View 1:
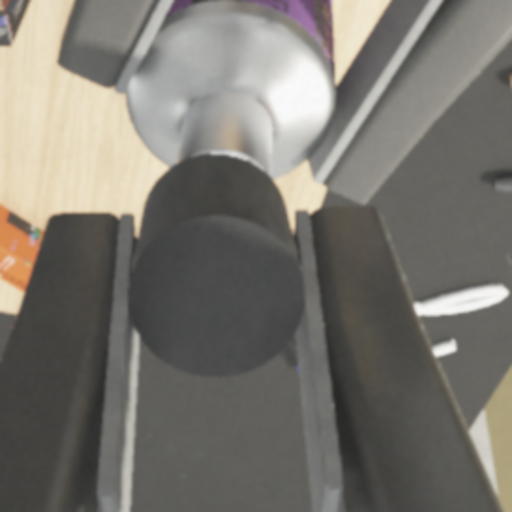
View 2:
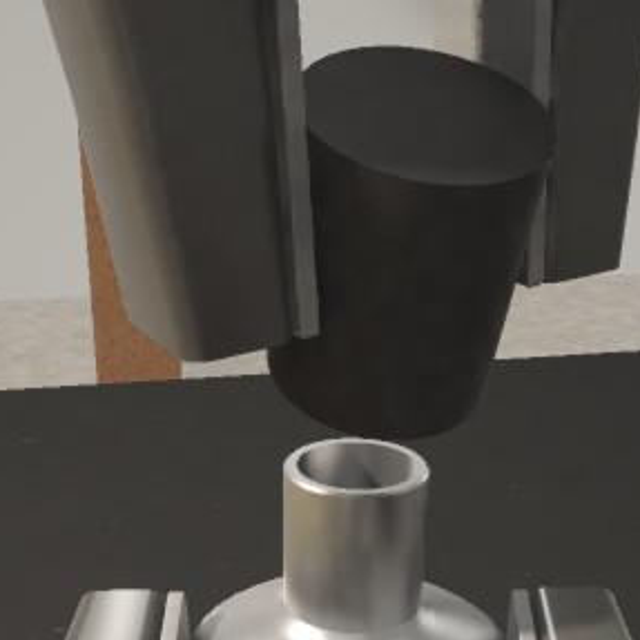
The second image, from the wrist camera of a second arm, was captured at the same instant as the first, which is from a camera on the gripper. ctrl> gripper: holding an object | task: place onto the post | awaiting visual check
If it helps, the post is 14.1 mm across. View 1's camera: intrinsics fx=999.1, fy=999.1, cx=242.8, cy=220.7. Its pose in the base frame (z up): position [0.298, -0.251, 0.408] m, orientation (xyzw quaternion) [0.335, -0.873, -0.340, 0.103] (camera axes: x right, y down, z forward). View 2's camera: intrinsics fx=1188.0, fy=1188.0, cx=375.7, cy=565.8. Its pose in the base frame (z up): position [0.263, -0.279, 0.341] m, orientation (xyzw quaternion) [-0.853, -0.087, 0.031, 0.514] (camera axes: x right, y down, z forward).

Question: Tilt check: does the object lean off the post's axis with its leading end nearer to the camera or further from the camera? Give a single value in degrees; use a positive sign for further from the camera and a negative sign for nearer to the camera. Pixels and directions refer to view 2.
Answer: 20.7

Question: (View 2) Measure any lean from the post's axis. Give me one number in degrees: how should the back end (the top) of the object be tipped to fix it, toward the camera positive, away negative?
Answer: -20.7°

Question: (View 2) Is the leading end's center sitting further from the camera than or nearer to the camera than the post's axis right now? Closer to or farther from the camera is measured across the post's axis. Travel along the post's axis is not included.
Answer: nearer

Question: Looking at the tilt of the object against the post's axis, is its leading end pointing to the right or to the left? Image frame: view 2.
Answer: left

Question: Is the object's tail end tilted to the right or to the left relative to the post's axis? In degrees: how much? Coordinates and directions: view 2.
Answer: right, 6.8°
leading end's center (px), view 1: (215, 222)
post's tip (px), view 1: (221, 188)
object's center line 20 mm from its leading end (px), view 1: (216, 282)
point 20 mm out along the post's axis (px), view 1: (211, 286)
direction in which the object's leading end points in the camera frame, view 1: [-0.03, -0.35, 0.94]
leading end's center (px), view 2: (377, 366)
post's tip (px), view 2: (356, 464)
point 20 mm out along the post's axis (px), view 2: (363, 256)
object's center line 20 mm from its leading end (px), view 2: (415, 167)
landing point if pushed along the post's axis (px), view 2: (372, 475)
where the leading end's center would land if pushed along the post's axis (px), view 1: (220, 173)

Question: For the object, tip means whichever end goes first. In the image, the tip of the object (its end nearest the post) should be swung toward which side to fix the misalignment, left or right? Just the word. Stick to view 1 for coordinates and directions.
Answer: right

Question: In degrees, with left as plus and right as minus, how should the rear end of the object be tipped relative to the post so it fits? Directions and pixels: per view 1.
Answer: +2.5°

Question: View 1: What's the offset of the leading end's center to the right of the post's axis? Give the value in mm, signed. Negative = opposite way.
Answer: 0
